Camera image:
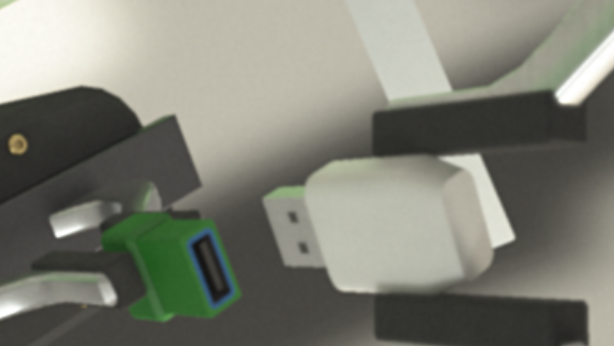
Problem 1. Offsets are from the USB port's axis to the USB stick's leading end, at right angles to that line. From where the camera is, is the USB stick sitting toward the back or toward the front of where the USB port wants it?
front

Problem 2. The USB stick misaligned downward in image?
No

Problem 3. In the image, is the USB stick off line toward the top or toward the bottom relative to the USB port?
Toward the top

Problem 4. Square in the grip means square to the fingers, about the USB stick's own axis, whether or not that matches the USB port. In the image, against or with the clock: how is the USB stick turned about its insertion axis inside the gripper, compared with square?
against the clock
